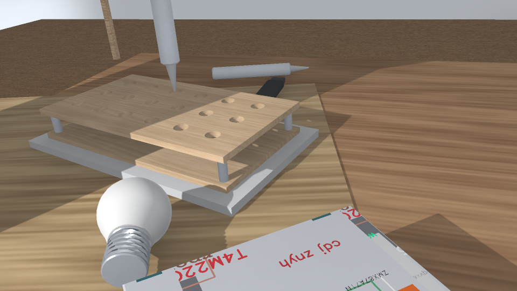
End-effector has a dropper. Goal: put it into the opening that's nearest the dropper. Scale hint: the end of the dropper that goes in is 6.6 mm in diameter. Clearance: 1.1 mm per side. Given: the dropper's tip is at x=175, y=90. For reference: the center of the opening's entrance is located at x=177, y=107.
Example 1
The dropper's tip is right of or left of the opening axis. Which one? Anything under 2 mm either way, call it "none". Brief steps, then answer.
Leading end at x=175, y=90, opening at x=177, y=107
Gap along the axis ≈ 11.3 mm
Pushed straight in, it lands at x=177, y=108
Its miss has a component of 0.3 px left
Scale that way ≈ 1.61 px/mm
Offset = 0.3 / 1.61 = 0.2 mm
Answer: none
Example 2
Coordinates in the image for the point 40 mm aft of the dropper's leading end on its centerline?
x=164, y=24
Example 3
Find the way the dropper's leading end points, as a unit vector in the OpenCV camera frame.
[0.06, 0.89, 0.46]
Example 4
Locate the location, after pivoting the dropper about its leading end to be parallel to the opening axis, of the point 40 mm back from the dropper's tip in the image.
x=164, y=24
